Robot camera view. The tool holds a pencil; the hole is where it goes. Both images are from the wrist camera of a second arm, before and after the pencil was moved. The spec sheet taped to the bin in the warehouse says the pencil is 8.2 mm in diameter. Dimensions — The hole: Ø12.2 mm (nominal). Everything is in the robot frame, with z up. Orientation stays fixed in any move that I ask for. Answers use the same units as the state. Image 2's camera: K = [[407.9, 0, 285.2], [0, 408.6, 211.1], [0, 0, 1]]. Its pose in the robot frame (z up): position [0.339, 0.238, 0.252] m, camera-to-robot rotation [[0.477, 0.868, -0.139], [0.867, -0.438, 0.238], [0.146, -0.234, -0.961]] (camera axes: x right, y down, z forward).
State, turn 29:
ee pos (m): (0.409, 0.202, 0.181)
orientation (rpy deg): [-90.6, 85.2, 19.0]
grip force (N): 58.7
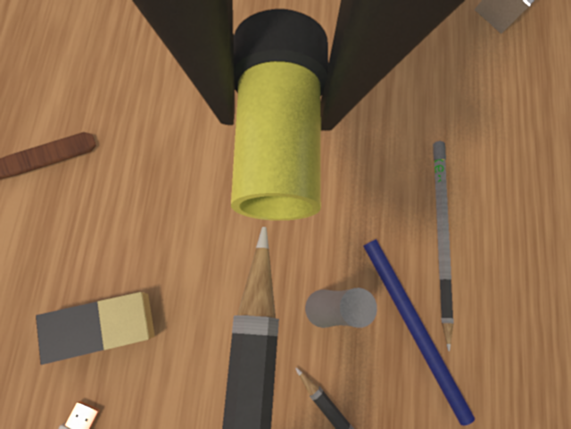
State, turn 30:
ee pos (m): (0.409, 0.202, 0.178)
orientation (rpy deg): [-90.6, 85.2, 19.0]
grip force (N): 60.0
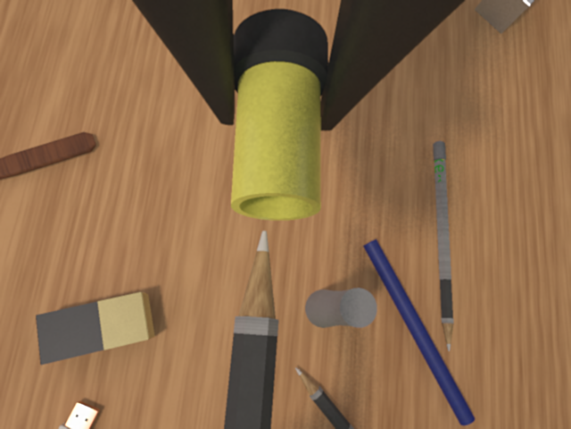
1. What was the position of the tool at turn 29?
(0.409, 0.202, 0.181)
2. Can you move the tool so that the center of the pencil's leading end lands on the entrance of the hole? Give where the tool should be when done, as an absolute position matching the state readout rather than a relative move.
(0.408, 0.203, 0.192)
